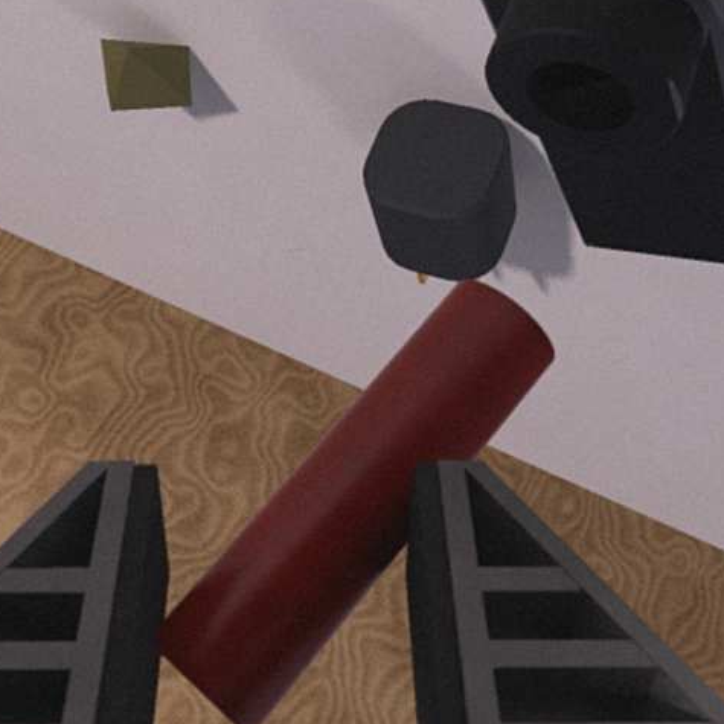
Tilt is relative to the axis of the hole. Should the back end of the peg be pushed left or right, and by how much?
Right, 19°
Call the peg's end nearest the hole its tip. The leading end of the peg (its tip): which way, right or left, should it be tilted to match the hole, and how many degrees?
Left, 19°
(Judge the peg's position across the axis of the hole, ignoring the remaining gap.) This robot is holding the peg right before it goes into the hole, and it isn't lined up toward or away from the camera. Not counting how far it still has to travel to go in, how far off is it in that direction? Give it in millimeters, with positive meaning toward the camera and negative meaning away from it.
+3 mm
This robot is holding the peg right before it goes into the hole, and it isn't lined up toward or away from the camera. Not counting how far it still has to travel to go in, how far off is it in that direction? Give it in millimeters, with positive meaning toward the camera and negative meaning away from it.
+3 mm
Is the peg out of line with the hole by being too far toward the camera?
Yes
